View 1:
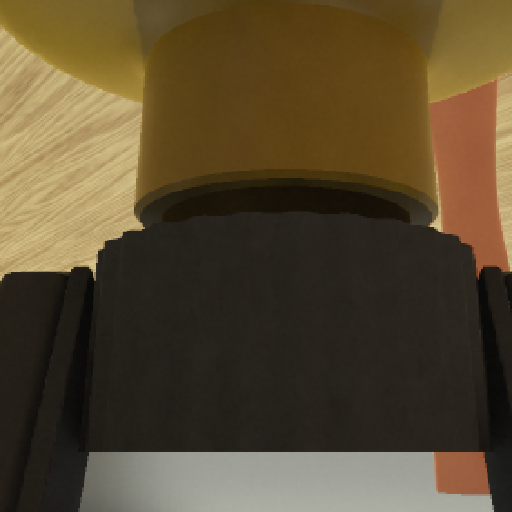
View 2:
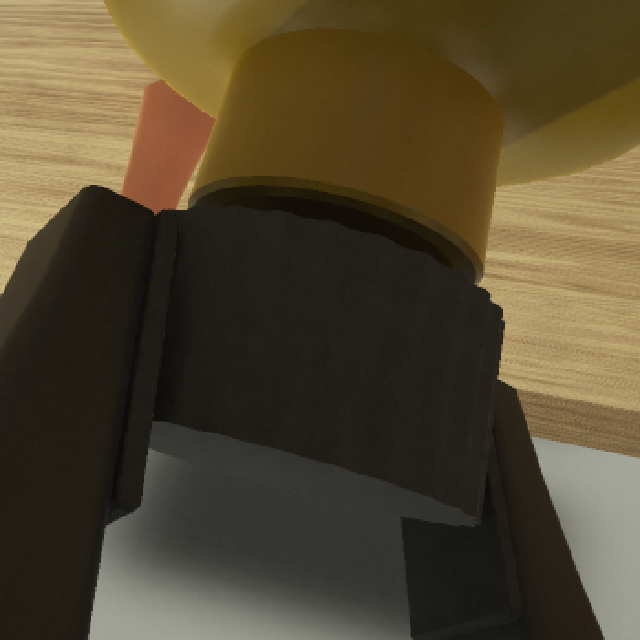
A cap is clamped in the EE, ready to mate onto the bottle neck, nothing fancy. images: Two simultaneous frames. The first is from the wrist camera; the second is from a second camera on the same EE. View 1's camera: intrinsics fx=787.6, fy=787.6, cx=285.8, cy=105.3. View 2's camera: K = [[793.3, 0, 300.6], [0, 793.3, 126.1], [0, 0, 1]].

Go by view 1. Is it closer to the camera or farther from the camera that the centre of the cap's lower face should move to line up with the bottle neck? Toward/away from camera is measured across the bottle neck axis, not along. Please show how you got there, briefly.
View 1: leading end at (286, 262), bottle neck at (286, 224)
View 2: leading end at (315, 288), bottle neck at (330, 252)
Let g be the gap along the axis, d the offset away from view 1's camera, and s the offset to the right in view 1
s ≈ 0.0 mm
In view 1 it looks 3.2 mm out along the axis: 0.96 g + 0.26 d = 3.2
In view 2 it looks -0.5 mm across the axis (right is positive): -0.59 d + 0.81 s = -0.5
Solving: g = 3.1 mm, d = 0.8 mm
=> closer
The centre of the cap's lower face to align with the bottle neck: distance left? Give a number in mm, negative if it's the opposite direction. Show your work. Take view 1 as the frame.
Leading end at (286, 262), bottle neck at (286, 224)
Gap along the axis ≈ 3.1 mm
Pushed straight on, it lands at (286, 226)
Its miss has a component of 0.0 px right
Scale that way ≈ 11.88 px/mm
Offset = 0.0 / 11.88 = 0.0 mm
=> 0.0
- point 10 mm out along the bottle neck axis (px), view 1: (286, 348)
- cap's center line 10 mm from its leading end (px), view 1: (286, 390)
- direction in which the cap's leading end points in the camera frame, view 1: [0.00, -0.92, 0.40]
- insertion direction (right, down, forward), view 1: [0.00, -0.92, 0.40]
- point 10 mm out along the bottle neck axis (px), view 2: (302, 371)
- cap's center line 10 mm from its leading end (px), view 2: (286, 411)
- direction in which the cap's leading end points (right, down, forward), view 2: [0.24, -0.85, 0.47]
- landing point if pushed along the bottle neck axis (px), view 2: (324, 253)
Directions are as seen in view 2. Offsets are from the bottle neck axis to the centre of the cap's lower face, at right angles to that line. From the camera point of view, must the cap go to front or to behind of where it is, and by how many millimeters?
To front, 0.7 mm
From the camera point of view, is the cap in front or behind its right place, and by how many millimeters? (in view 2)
Behind, 0.7 mm
